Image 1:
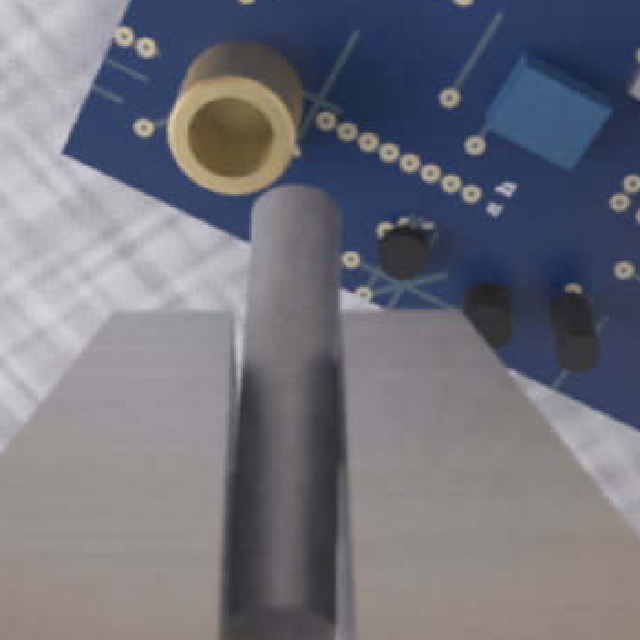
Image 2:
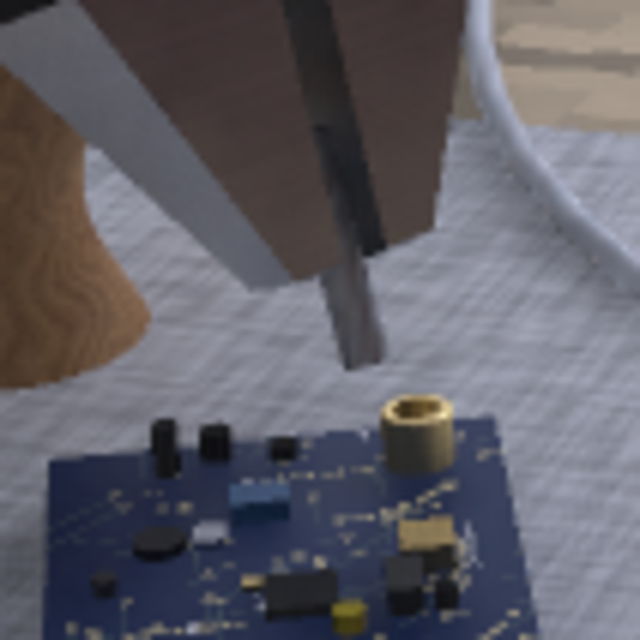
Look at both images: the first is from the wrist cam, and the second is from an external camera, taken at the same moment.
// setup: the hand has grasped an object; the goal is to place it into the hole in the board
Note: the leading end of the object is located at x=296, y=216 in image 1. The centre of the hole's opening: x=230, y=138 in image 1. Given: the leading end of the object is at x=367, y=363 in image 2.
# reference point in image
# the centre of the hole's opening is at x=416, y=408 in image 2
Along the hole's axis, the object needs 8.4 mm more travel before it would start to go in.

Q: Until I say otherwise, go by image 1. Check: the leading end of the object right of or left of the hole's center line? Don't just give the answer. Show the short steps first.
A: Tip at x=296, y=216, hole at x=230, y=138
Gap along the axis ≈ 8.4 mm
Pushed straight in, it lands at x=304, y=171
Its miss has a component of 79.1 px right
Scale that way ≈ 11.74 px/mm
Offset = 79.1 / 11.74 = 6.7 mm
So: Right
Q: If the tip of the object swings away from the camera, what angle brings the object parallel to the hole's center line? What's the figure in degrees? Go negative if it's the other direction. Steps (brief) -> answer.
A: Tip at x=296, y=216
30 mm back along its center line: x=284, y=541
If it were straight, that would be at x=259, y=435
The difference has a component of 114.8 px away from the camera
At about 12.18 px/mm, that's 114.8 / 12.18 = 9.4 mm
Its back end leans asin(9.4 / 30) = 18° that way, so its tip points toward the camera
So: 18
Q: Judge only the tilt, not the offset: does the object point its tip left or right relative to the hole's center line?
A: Left
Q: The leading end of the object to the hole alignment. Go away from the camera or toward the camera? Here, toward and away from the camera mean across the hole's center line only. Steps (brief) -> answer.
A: Image 1: tip at x=296, y=216, hole at x=230, y=138
Image 2: tip at x=367, y=363, hole at x=416, y=408
Let g be the gap along the axis, d the offset away from image 1's camera, and s the offset to the right in image 1
s ≈ 6.7 mm
In image 1 it looks 4.5 mm out along the axis: 0.42 g + 0.91 d - 0.06 s = 4.5
In image 2 it looks 7.4 mm out along the axis: 0.9 g + 0.41 d - 0.13 s = 7.4
Solving: g = 8.5 mm, d = 1.5 mm
So: Toward
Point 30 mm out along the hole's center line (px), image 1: x=178, y=321
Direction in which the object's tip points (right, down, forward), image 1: [0.03, -0.78, 0.62]
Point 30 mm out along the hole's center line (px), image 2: x=407, y=229
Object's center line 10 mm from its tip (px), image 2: x=350, y=300
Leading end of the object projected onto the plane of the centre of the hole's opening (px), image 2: x=370, y=413
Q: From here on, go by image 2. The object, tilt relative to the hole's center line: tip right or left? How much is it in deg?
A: Right, 12°
